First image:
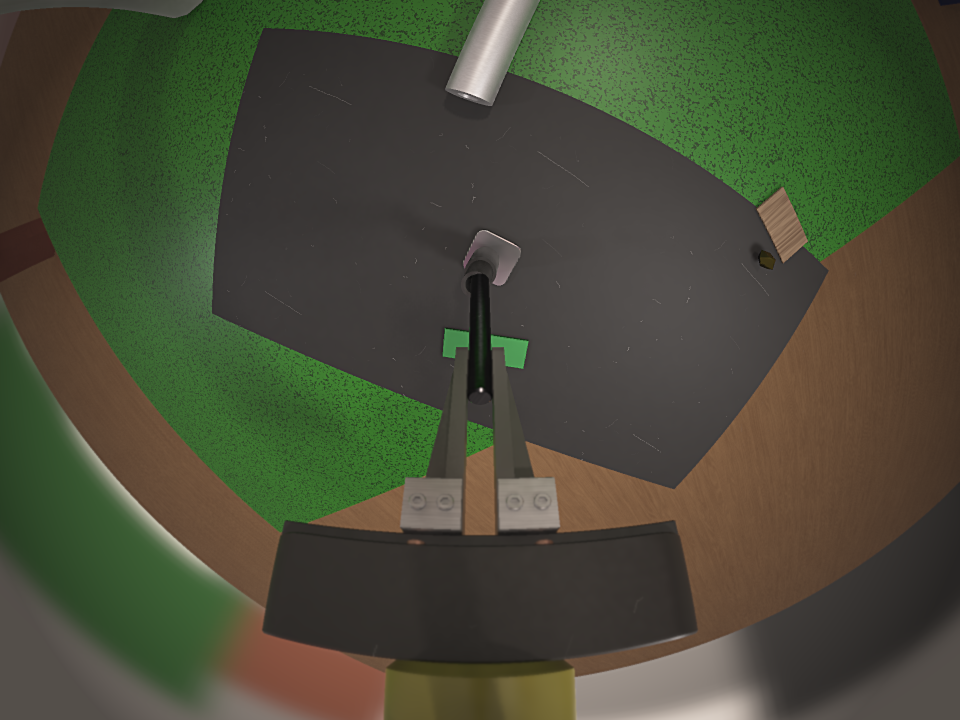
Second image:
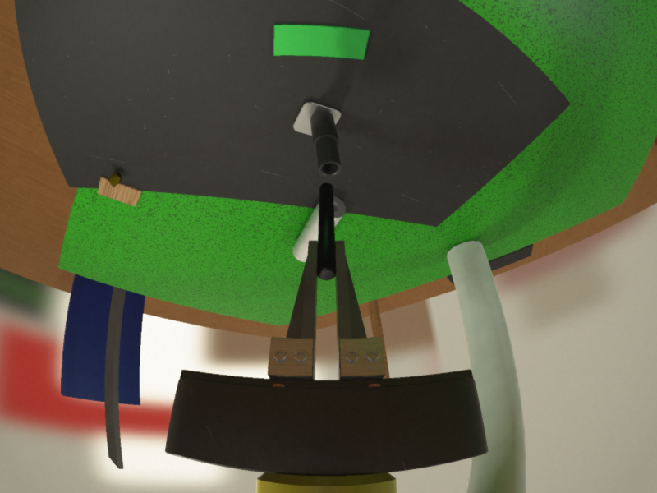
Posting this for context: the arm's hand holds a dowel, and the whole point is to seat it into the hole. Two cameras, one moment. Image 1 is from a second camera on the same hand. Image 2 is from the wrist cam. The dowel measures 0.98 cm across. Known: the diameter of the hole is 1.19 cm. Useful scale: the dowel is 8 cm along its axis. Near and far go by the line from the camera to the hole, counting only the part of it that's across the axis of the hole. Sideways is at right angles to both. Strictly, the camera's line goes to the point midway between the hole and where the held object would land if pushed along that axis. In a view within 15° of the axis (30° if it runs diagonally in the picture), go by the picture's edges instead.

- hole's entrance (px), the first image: (475, 285)
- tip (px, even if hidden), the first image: (479, 280)
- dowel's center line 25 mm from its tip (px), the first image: (479, 308)
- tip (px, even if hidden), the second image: (326, 187)
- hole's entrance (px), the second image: (330, 169)
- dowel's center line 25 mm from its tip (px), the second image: (326, 208)
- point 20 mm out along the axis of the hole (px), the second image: (333, 190)
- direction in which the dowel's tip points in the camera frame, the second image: [0.00, -0.72, 0.70]
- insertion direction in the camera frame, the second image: [-0.11, -0.88, 0.45]
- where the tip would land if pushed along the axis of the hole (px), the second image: (324, 176)
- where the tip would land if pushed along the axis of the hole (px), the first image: (482, 274)
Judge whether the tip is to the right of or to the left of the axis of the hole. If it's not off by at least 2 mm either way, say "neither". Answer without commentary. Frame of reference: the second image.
left
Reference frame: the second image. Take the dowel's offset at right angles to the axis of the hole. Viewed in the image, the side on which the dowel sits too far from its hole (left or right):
Left
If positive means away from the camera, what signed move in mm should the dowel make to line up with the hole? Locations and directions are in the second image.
-6.1 mm
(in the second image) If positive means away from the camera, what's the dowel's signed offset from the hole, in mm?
+6.1 mm
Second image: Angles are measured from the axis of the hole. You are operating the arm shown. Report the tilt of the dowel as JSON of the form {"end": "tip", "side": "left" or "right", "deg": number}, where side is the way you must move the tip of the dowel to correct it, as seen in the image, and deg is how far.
{"end": "tip", "side": "left", "deg": 4}
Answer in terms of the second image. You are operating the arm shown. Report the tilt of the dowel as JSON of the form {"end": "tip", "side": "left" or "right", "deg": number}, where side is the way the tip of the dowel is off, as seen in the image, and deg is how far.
{"end": "tip", "side": "right", "deg": 4}
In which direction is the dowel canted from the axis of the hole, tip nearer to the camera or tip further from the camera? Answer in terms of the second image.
further
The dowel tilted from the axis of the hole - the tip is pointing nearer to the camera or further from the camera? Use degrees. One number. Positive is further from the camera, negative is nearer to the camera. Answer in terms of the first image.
-14
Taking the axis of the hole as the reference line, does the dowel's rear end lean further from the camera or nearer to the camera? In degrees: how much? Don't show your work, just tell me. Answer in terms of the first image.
14° further
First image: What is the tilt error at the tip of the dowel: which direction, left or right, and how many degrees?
Left, 11°
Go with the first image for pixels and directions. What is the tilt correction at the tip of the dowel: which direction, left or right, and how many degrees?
Right, 11°
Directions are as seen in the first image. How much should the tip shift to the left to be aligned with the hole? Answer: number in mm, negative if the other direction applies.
1.4
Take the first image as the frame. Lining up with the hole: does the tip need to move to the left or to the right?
left
